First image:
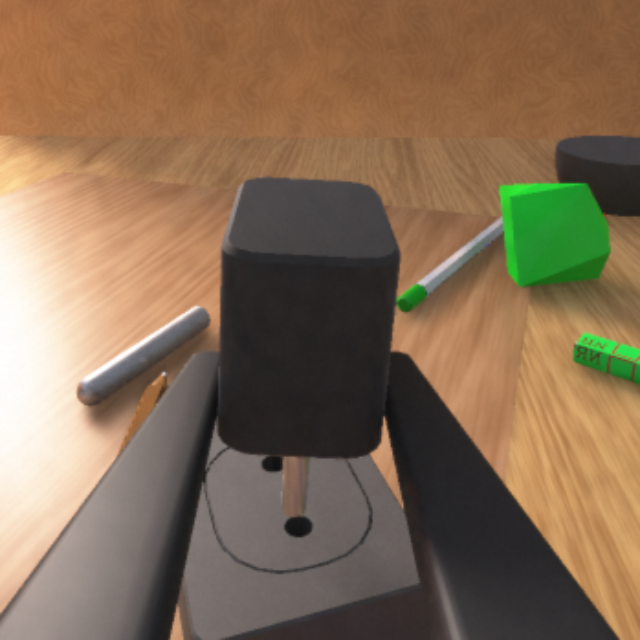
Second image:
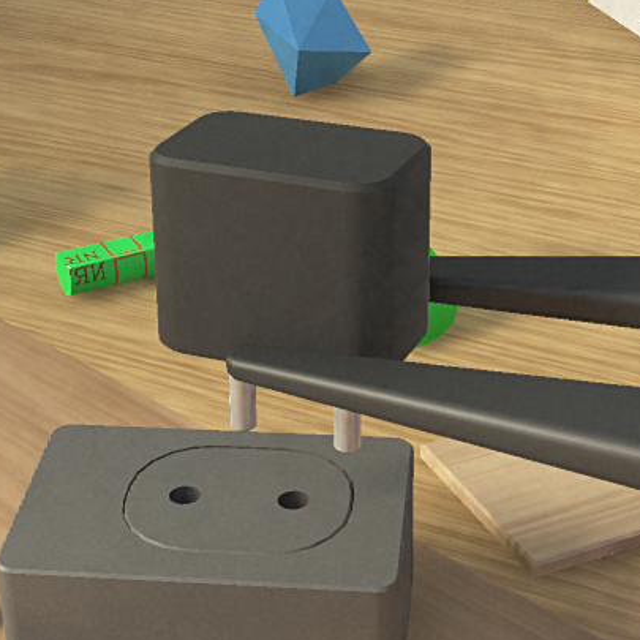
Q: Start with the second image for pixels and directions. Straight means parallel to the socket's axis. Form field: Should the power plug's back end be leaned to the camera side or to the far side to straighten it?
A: The back end should be leaned 4.0° to the camera side.

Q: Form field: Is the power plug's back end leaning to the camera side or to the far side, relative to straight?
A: The back end leans 4.0° to the far side.

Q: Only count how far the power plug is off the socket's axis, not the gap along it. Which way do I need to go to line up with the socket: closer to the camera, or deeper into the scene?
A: Deeper into the scene.

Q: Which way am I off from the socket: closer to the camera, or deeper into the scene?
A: Closer to the camera.

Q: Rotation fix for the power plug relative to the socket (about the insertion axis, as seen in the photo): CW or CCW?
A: CCW

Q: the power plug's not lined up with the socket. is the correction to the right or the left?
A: to the left

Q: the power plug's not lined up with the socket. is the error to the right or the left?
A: to the right
